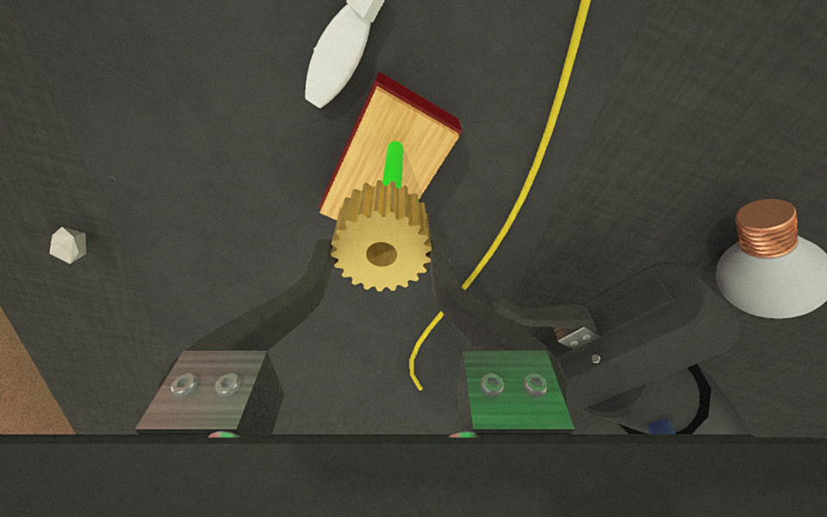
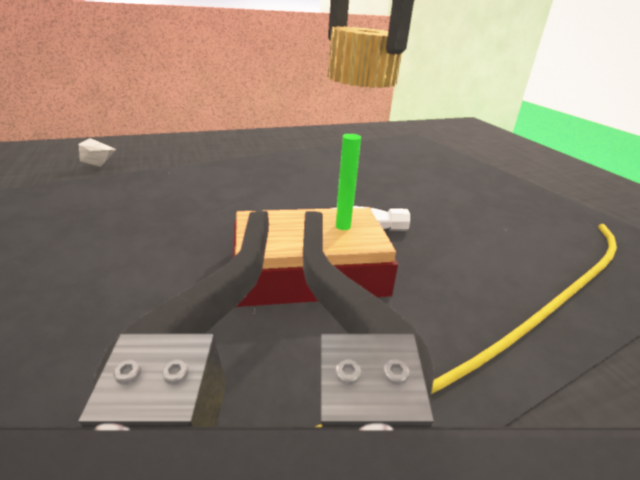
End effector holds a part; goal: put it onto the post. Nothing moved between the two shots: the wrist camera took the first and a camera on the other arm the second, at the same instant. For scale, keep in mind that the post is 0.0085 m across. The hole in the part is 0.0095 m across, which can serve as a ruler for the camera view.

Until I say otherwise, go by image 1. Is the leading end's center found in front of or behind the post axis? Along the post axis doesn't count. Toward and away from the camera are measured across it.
In front
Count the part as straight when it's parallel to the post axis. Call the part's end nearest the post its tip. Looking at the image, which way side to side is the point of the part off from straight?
Left
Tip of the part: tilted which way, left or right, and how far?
2° to the left
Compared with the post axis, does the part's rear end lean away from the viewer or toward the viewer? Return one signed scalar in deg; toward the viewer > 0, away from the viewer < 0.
1
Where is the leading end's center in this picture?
(383, 220)
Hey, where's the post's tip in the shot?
(390, 195)
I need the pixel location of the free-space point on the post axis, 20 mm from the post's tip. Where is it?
(388, 222)
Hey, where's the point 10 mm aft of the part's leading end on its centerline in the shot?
(382, 237)
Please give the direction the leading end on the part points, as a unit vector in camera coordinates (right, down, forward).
[-0.03, -0.62, 0.79]
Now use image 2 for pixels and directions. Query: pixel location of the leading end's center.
(362, 80)
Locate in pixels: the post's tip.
(352, 136)
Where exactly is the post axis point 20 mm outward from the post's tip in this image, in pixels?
(356, 92)
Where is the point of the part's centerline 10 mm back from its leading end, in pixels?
(365, 55)
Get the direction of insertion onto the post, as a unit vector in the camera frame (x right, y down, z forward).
[-0.06, 0.86, 0.51]
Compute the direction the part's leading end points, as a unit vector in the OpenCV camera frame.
[-0.08, 0.85, 0.53]
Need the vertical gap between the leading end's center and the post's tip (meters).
0.0246
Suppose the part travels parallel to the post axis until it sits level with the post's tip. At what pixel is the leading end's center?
(356, 134)
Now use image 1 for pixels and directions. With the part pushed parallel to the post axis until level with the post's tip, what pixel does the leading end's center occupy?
(387, 187)
